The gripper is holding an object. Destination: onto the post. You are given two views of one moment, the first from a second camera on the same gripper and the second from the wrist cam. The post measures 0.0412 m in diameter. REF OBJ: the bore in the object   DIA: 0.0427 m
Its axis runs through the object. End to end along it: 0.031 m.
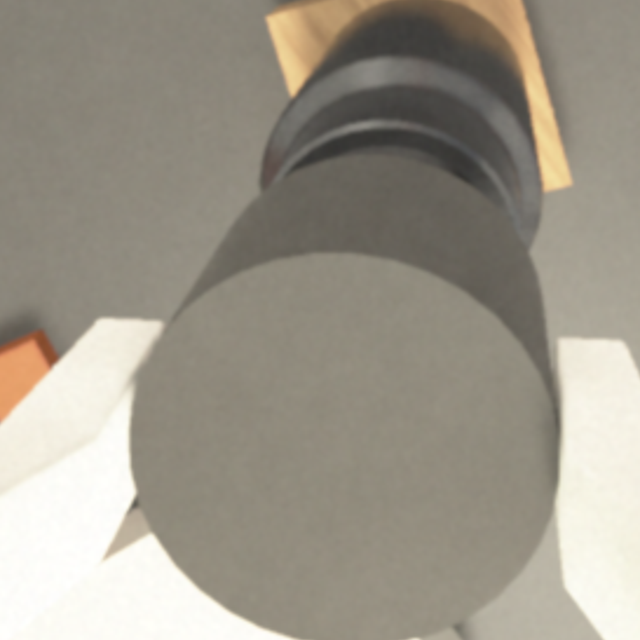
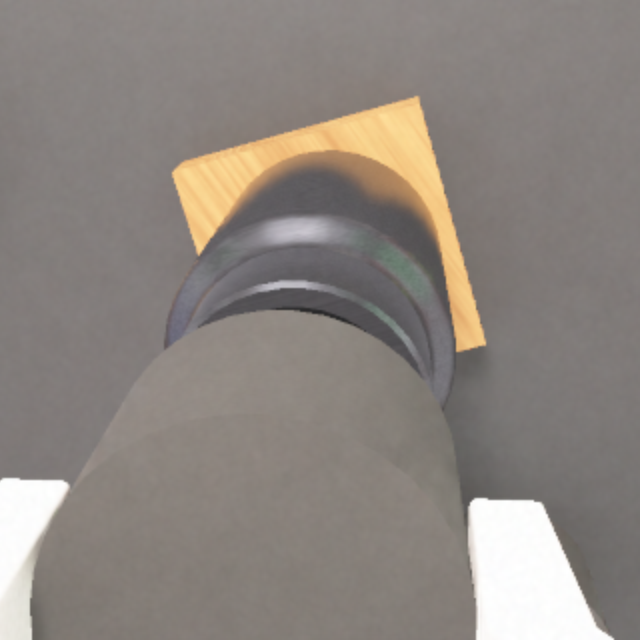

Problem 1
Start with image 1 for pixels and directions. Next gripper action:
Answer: It's lined up and straight, so push it straight on.
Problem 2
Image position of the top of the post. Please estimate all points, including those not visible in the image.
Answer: [387, 251]
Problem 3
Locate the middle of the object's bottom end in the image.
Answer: [374, 315]
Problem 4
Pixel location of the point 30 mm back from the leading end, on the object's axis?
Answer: [343, 450]
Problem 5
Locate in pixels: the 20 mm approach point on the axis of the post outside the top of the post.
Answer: [374, 313]
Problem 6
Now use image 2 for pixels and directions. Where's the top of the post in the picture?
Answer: [296, 415]
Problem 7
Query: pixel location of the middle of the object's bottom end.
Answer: [282, 475]
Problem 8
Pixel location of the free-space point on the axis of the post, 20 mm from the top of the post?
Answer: [282, 480]
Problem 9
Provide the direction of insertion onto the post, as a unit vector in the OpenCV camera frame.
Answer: [0.04, -0.18, 0.98]
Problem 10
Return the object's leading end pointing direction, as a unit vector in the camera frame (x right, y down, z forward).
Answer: [0.04, -0.19, 0.98]
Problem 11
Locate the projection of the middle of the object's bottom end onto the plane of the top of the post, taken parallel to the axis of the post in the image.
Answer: [296, 412]
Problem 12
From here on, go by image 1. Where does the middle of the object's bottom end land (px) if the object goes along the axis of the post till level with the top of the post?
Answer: [387, 254]
